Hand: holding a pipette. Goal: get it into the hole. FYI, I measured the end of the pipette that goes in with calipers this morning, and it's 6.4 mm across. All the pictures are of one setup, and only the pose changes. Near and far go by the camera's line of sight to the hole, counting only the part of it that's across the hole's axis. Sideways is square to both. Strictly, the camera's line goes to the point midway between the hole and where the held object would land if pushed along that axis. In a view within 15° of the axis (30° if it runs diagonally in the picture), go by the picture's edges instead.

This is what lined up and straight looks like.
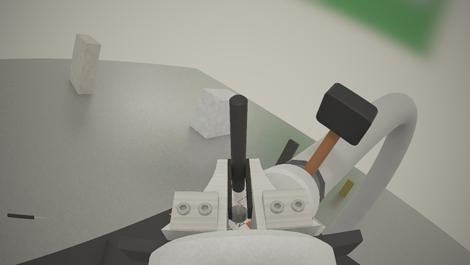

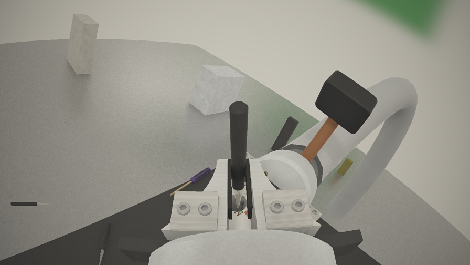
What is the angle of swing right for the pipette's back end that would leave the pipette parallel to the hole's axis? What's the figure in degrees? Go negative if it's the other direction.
0.0
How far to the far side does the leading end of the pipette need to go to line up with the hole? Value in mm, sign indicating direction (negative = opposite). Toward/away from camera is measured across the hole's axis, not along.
3.9
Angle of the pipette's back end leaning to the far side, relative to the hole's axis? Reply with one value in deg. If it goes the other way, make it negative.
0.0
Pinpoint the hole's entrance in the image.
(237, 202)
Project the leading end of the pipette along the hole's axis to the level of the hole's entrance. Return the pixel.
(238, 207)
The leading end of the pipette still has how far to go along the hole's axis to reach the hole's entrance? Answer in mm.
0.5 mm

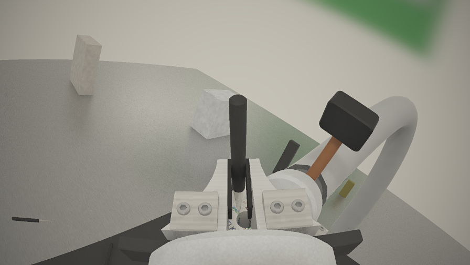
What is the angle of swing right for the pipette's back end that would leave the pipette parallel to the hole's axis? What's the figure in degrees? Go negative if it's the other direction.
0.2
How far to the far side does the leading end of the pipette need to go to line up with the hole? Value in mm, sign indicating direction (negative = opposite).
0.4
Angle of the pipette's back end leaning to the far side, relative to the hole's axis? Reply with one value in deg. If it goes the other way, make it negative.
0.1
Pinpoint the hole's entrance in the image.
(246, 219)
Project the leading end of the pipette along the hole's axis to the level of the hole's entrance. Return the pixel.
(238, 219)
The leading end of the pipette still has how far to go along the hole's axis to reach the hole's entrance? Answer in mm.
9.2 mm

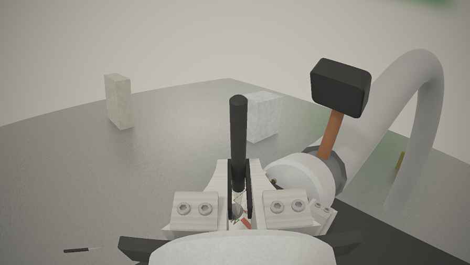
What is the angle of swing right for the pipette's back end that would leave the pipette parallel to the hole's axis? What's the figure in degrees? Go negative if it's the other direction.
-15.1
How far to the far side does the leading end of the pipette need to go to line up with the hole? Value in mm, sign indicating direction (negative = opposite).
5.1
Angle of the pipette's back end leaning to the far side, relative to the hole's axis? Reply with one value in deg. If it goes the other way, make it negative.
-9.8
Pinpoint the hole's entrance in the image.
(233, 211)
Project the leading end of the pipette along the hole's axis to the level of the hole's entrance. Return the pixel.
(239, 215)
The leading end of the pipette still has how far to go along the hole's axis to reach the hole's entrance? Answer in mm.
2.3 mm

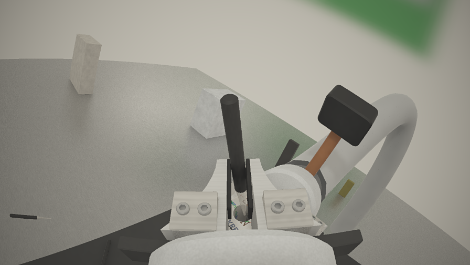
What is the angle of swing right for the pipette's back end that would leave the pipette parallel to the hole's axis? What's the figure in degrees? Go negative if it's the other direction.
5.0
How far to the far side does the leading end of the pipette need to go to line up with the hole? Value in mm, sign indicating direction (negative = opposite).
3.4
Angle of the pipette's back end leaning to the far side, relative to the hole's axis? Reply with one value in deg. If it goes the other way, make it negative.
0.8
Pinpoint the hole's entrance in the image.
(243, 213)
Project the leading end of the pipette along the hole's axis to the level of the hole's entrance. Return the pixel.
(244, 217)
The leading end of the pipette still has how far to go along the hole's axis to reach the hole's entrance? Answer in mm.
4.0 mm

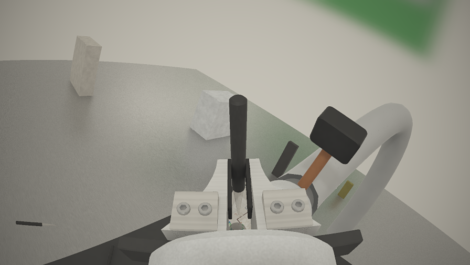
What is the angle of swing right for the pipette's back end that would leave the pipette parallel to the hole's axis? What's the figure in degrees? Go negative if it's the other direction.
0.2
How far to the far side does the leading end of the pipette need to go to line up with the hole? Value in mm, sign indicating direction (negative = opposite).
0.4
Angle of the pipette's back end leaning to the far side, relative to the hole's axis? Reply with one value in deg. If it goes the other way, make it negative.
0.0
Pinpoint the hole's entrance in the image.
(237, 230)
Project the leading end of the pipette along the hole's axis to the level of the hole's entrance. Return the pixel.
(238, 230)
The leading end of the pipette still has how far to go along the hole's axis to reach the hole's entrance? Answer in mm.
28.4 mm

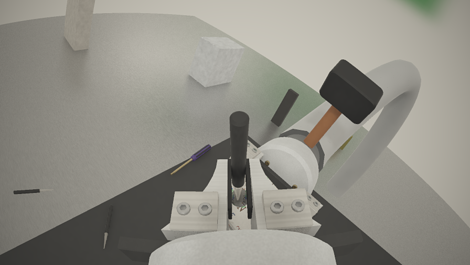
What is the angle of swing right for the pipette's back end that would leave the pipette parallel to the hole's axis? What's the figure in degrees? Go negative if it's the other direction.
-0.1
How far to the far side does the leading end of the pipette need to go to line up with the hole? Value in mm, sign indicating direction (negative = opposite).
1.5
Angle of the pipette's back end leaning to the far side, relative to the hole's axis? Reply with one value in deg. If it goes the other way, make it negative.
0.0
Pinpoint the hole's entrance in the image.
(239, 197)
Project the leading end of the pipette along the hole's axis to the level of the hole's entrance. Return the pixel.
(237, 199)
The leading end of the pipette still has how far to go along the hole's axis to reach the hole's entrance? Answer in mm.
0.2 mm

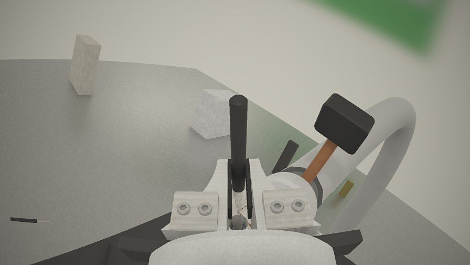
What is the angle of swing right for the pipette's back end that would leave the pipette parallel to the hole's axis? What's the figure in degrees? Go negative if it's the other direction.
0.0
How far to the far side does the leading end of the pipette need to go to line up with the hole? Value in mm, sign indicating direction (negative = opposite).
-1.9
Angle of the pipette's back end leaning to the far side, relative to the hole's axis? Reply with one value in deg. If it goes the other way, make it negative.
0.0
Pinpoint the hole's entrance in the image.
(238, 223)
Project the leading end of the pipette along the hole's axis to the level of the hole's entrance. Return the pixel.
(238, 220)
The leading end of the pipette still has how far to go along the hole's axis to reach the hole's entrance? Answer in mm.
10.9 mm
